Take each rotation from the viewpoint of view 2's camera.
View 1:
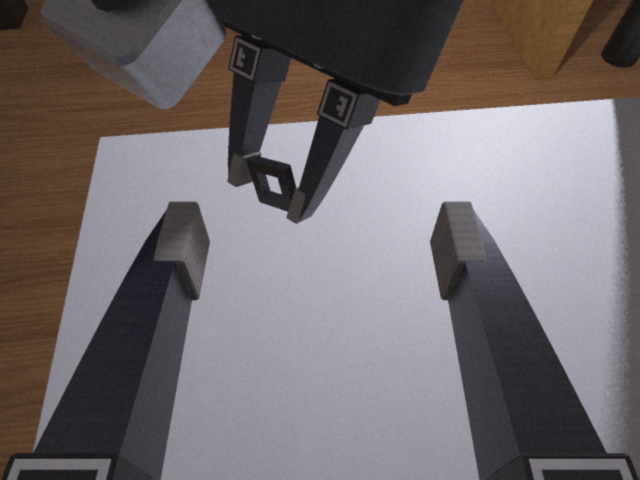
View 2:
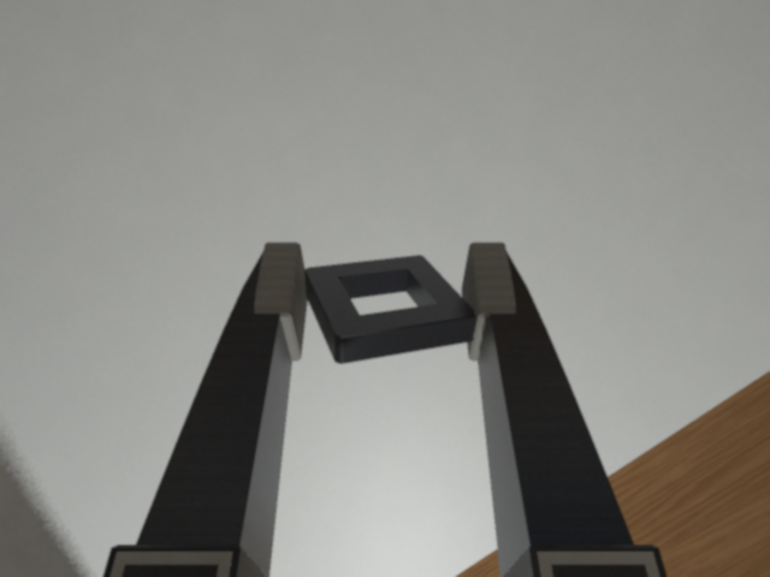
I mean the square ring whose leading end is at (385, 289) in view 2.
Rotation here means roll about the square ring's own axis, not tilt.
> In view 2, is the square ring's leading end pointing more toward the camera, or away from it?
toward
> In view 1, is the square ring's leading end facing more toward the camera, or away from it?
toward
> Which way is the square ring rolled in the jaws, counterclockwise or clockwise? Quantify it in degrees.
19° counterclockwise
